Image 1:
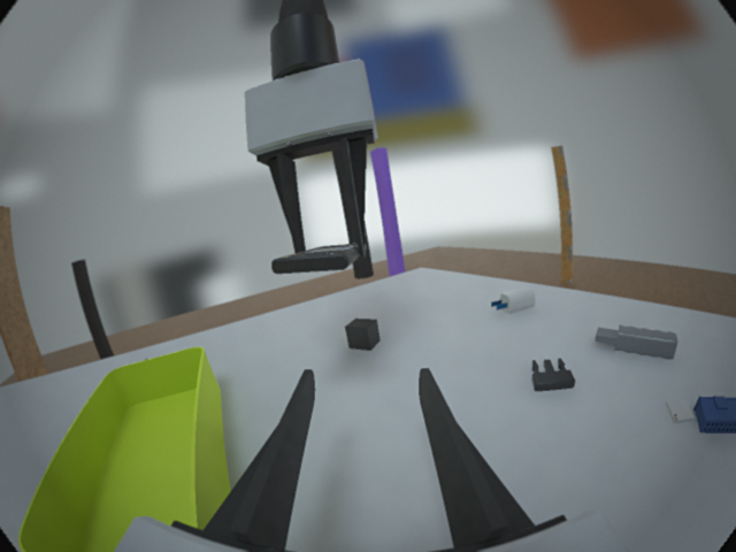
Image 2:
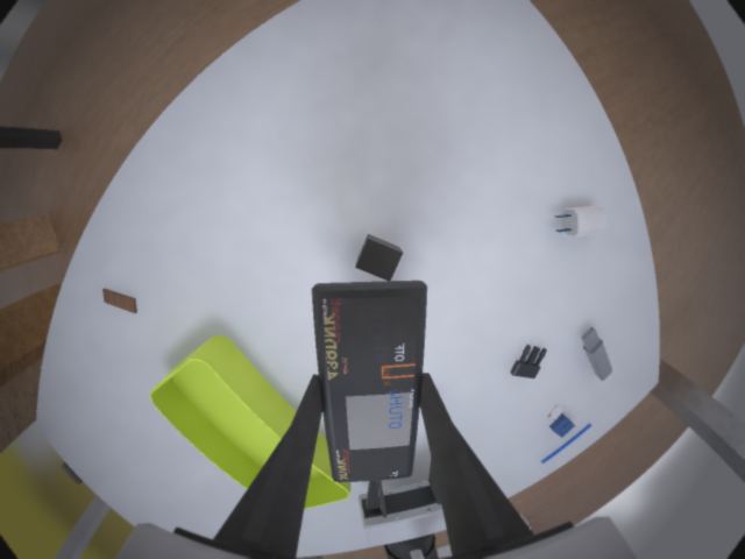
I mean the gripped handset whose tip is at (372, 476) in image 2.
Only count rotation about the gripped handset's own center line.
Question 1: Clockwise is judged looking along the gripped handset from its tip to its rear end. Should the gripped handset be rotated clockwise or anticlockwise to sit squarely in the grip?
anticlockwise
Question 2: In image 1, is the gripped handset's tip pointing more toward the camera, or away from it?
toward
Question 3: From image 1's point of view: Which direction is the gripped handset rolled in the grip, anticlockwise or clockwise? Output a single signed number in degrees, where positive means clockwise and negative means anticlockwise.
4.6
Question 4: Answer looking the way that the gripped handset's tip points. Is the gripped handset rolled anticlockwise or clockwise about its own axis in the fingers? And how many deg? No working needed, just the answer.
4.6° anticlockwise
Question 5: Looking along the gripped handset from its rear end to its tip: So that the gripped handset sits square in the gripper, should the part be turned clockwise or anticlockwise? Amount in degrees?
4.6° clockwise
